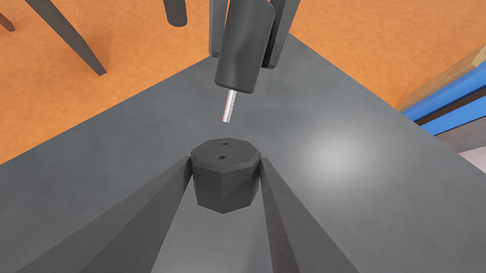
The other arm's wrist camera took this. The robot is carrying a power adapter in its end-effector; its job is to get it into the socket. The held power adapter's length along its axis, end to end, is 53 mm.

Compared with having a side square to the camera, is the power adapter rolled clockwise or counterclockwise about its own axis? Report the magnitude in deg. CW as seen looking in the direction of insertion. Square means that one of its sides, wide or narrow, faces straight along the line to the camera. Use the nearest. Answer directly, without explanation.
1.5 degrees clockwise

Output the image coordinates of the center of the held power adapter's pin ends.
(227, 118)

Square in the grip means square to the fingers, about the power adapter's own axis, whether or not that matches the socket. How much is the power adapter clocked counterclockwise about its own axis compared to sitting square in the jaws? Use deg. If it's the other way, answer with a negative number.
-16.1

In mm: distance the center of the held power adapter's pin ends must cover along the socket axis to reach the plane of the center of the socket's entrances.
20.0 mm

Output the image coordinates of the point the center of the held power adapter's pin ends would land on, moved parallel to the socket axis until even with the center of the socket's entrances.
(227, 149)

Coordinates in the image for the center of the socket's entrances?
(222, 149)

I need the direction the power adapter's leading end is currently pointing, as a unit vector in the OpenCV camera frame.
[-0.25, 0.92, 0.29]

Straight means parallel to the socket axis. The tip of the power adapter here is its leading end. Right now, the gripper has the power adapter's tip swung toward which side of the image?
Left

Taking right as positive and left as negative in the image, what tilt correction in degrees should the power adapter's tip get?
13.8°

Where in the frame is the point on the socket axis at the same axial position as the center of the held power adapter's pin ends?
(222, 118)

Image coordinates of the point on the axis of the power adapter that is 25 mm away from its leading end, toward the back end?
(237, 73)

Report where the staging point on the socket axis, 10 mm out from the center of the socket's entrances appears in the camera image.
(222, 134)

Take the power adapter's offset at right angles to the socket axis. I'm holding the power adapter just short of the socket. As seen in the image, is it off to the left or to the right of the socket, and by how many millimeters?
To the right, 2.8 mm

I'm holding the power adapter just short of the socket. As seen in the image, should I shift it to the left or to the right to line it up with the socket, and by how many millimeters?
To the left, 2.8 mm

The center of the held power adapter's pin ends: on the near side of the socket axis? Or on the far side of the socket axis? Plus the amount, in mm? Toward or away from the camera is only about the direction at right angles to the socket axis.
0.4 mm to the near side

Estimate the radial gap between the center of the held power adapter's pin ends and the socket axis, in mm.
2.8
